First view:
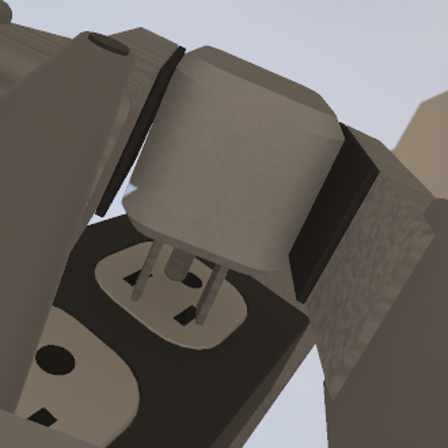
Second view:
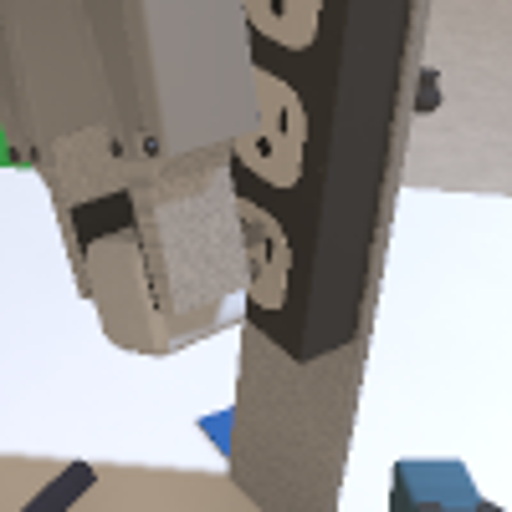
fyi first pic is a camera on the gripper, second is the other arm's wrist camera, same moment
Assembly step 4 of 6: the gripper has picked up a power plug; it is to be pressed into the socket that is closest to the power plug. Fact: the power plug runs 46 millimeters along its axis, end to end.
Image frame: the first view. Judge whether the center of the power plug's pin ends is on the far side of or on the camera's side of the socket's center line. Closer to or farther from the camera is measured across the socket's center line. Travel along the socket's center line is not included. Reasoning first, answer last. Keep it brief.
The first view: tip at (170, 290), socket at (175, 287)
The second view: tip at (252, 247), socket at (253, 254)
Let g be the gap along the axis, d the offset away from the first view's camera, and s the offset to the right in the first view
s ≈ -0.7 mm
In the first view it looks -0.9 mm out along the axis: 0.87 g + 0.5 d = -0.9
In the second view it looks -2.0 mm across the axis (down is positive): 0.92 d - 0.4 s = -2.0
Solving: g = 0.4 mm, d = -2.5 mm
Answer: camera's side
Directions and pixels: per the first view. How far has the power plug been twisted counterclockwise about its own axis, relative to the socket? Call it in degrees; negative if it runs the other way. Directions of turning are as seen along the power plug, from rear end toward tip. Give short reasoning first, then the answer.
Across its tip, its midline runs from (137, 277) to (203, 302)
Matched to the socket, that would run from (143, 271) to (199, 310)
So it's rolled about 27° counterclockwise
Answer: 27
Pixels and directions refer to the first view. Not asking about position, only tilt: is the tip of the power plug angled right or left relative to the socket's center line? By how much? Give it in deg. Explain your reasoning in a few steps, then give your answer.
Tip at (170, 290)
30 mm back along its center line: (230, 157)
If it were straight, that would be at (236, 160)
The difference has a component of 6.9 px left
At about 5.34 px/mm, that's 6.9 / 5.34 = 1.3 mm
Its rear end leans asin(1.3 / 30) = 2° that way, so its tip points right
Answer: right, 2°
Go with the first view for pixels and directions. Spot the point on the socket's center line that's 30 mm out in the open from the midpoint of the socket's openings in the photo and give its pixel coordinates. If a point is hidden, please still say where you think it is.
(240, 160)
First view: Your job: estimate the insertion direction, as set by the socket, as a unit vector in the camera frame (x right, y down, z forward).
[-0.44, 0.87, 0.22]
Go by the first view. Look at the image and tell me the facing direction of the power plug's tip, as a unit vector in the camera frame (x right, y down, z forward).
[-0.40, 0.89, 0.21]
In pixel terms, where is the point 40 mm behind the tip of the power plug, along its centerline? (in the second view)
(137, 294)
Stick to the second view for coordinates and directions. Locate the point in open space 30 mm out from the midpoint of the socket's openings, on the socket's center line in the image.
(166, 287)
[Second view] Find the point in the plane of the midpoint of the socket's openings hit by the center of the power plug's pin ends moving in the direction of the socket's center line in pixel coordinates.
(253, 246)
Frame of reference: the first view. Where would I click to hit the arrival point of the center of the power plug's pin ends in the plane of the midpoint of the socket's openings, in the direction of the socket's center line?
(170, 292)
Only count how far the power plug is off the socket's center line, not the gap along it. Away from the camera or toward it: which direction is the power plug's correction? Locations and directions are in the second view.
Away from the camera.
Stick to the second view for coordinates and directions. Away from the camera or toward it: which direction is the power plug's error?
Toward the camera.
